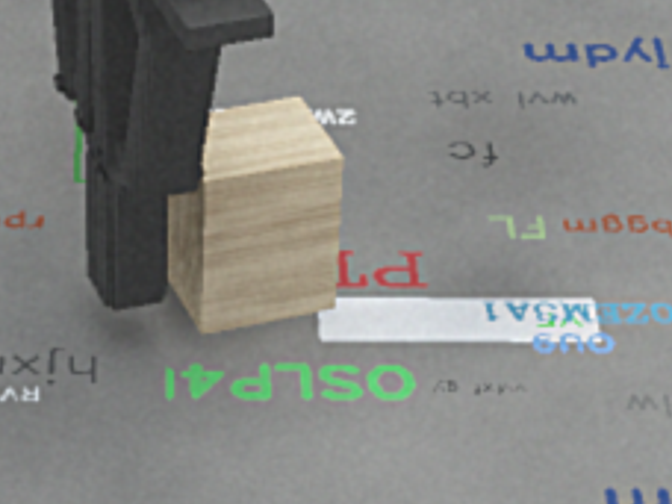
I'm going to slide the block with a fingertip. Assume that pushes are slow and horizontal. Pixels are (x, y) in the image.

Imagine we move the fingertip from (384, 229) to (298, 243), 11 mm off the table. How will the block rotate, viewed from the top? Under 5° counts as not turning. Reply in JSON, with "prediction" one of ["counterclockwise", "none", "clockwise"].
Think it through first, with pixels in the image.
In the image, it goes mostly left.
The center of mass is at (250, 215). Projected to the push's height, it's at (249, 251).
The push's line passes through the center of mass.
Pushing left, through the center of mass, slides it with almost no turn.
Answer: {"prediction": "none"}
